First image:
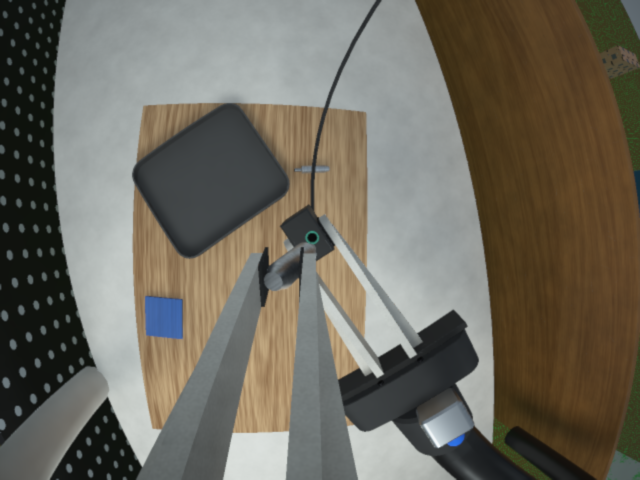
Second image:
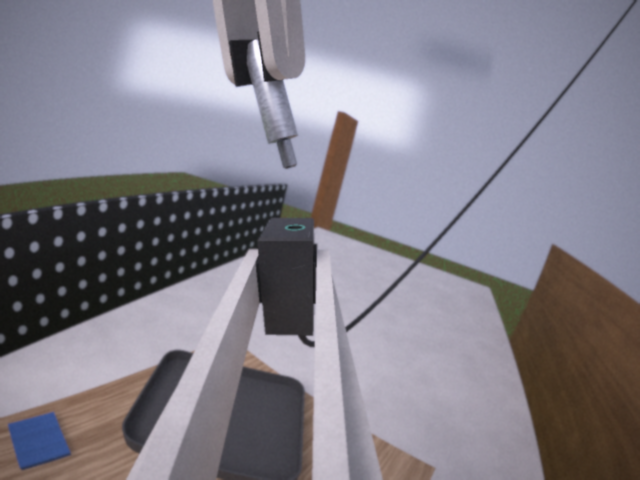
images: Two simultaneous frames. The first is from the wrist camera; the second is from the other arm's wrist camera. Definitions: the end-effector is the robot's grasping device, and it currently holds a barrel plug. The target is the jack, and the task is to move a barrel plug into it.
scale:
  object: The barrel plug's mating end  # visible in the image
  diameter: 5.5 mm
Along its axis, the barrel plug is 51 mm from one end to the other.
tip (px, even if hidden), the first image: (311,248)
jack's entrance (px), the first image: (312,237)
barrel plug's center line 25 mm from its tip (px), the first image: (295,262)
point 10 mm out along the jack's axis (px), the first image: (311,240)
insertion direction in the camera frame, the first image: [0.00, -0.17, 0.99]
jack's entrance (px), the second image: (295,227)
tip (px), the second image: (290,167)
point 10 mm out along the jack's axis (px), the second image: (294,202)
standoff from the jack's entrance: 23.3 mm
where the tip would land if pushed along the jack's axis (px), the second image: (292,228)
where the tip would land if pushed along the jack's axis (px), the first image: (312,240)
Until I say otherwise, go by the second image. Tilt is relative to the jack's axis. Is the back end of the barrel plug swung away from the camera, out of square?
Yes
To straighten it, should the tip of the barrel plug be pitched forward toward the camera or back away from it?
The tip should be pitched back away from the camera.
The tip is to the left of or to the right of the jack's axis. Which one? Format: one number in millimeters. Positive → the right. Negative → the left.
-1.2
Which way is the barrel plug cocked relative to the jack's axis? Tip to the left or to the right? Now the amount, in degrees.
right, 14.2 degrees
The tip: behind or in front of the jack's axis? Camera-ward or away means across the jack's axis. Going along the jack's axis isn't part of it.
in front
